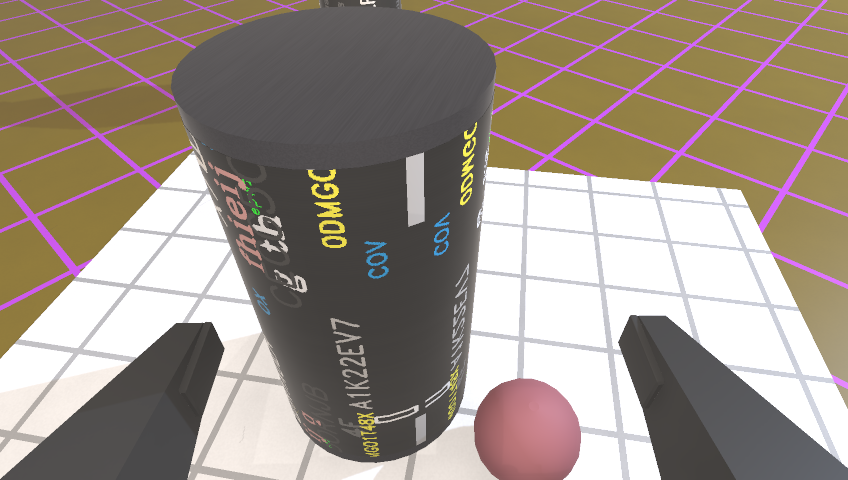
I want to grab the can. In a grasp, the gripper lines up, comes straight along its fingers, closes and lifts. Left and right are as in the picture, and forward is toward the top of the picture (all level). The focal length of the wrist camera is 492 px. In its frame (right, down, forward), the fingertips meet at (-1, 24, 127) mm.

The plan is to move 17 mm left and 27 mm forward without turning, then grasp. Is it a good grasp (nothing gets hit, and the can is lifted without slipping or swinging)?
Yes.
